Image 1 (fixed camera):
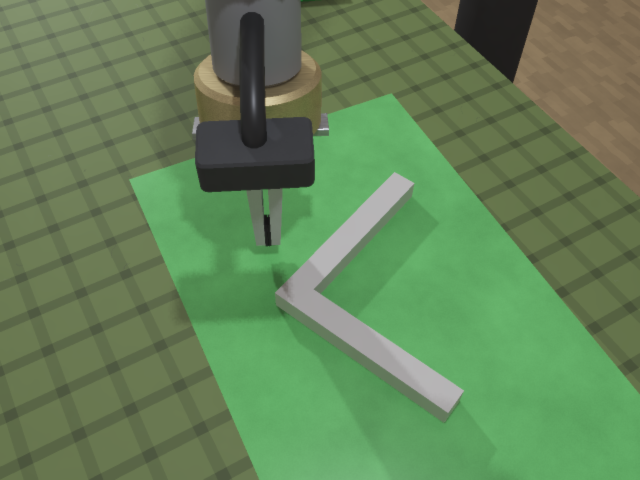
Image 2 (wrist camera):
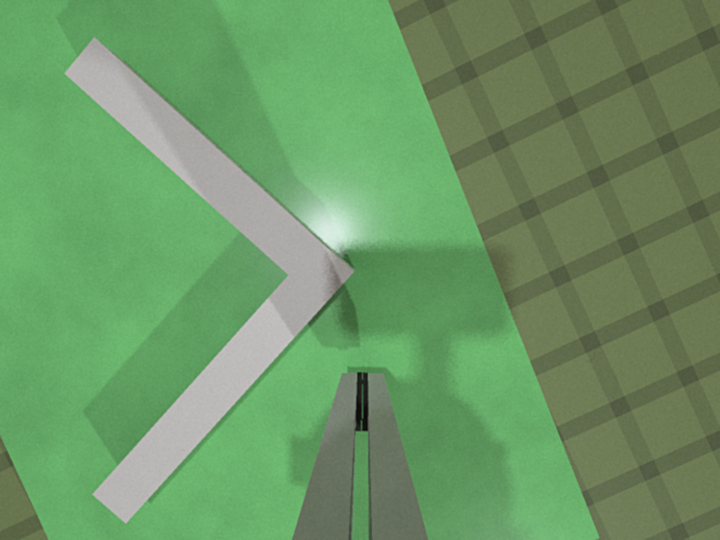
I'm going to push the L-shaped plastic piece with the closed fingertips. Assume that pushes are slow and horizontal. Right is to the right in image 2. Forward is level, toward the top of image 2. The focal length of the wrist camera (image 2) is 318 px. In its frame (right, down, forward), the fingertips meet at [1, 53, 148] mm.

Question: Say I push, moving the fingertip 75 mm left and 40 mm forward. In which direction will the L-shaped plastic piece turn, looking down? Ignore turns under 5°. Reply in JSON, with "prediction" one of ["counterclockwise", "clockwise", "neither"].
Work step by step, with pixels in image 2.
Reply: The push goes from [362, 385] to [200, 298].
In image 2, it goes mostly left.
The center of mass is at [216, 282].
The push's line passes below the center of mass.
Pushing left, below the center of mass, turns it clockwise.
Answer: {"prediction": "clockwise"}
